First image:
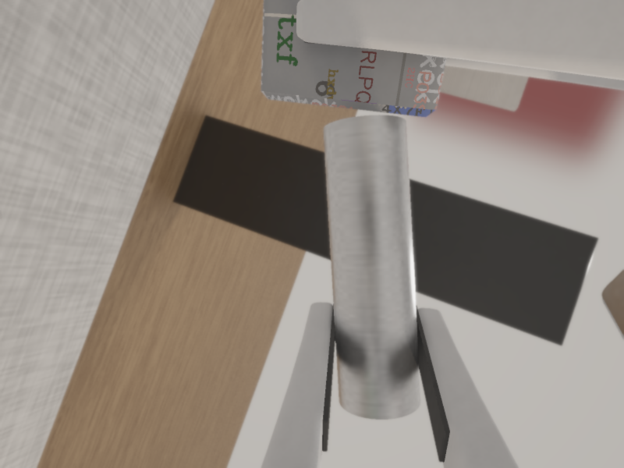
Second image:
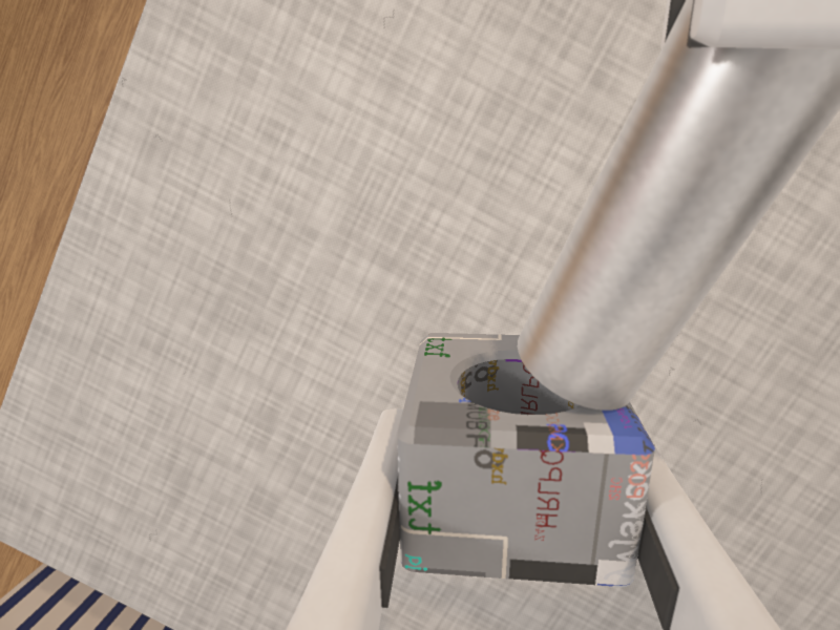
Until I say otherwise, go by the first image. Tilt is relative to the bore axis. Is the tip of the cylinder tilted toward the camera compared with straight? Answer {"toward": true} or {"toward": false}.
{"toward": false}
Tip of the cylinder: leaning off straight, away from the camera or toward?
Away
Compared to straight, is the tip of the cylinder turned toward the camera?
No
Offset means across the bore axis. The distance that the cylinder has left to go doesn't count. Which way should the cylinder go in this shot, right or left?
It should go left.
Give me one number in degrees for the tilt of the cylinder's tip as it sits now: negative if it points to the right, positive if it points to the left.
+11°
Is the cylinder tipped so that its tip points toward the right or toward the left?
Its tip points toward the left.
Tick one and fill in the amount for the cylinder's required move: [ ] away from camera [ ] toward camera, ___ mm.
Away from camera, 8.9 mm
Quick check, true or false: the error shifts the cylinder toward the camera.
True
